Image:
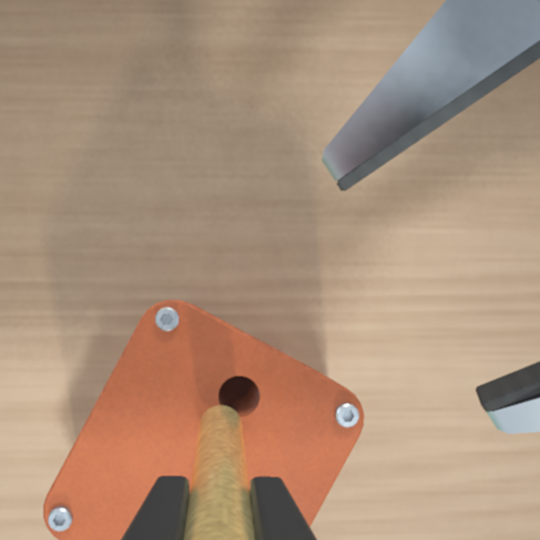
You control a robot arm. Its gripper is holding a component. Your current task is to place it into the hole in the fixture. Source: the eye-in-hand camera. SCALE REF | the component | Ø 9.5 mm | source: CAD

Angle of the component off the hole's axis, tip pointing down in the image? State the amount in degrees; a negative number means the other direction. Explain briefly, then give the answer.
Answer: Tip at (220, 425)
30 mm back along its center line: (219, 495)
If it were straight, that would be at (225, 474)
The difference has a component of 21.3 px down in the image
At about 6.28 px/mm, that's 21.3 / 6.28 = 3.4 mm
Its rear end leans asin(3.4 / 30) = 7° that way, so its tip points up in the image
Final answer: -7

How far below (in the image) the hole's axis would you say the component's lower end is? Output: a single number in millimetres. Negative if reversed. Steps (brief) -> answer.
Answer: Tip at (220, 425), hole at (239, 396)
Gap along the axis ≈ 4.2 mm
Pushed straight in, it lands at (220, 421)
Its miss has a component of 24.7 px down in the image
Scale that way ≈ 4.3 px/mm
Offset = 24.7 / 4.3 = 5.7 mm
Final answer: 5.7

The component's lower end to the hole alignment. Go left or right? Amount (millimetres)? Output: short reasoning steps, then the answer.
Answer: Tip at (220, 425), hole at (239, 396)
Gap along the axis ≈ 4.2 mm
Pushed straight in, it lands at (220, 421)
Its miss has a component of 18.8 px left
Scale that way ≈ 4.33 px/mm
Offset = 18.8 / 4.33 = 4.3 mm
Final answer: Right, 4.3 mm

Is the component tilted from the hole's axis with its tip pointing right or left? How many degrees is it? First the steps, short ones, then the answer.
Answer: Tip at (220, 425)
30 mm back along its center line: (219, 495)
If it were straight, that would be at (225, 474)
The difference has a component of 5.7 px left
At about 6.35 px/mm, that's 5.7 / 6.35 = 0.9 mm
Its rear end leans asin(0.9 / 30) = 2° that way, so its tip points right
Final answer: Right, 2 degrees

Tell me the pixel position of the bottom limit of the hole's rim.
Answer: (239, 417)

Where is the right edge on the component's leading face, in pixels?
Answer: (242, 426)

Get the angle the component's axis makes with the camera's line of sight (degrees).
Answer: 21 degrees

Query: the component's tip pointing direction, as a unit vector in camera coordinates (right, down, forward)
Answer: [0.01, -0.14, 0.99]

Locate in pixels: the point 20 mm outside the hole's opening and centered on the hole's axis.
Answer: (246, 417)

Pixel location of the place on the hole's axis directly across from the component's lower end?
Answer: (240, 400)

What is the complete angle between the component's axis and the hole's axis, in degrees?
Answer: 7 degrees
